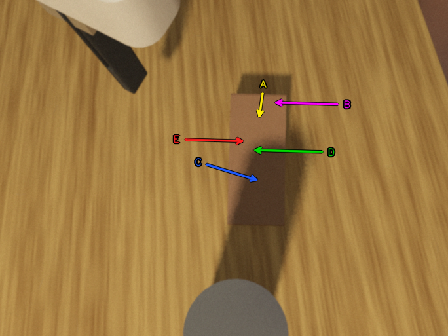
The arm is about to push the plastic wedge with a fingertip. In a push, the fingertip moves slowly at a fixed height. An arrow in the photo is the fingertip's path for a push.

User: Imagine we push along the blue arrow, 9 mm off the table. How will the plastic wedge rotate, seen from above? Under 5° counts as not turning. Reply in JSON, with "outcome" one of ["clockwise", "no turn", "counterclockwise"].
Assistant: {"outcome": "counterclockwise"}
